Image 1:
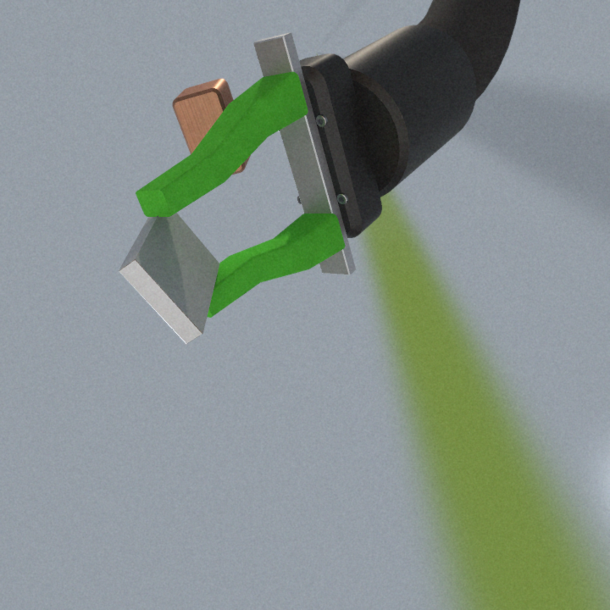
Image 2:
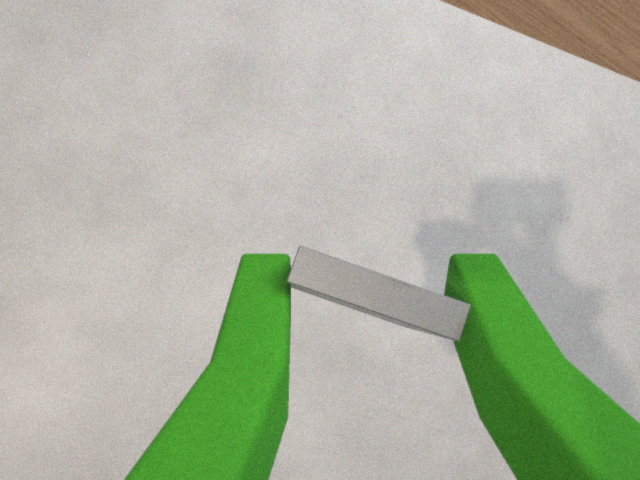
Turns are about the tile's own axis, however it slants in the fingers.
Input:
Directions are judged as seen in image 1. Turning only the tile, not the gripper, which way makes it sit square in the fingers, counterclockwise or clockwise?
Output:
Clockwise
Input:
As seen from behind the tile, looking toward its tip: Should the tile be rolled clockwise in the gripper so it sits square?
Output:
No
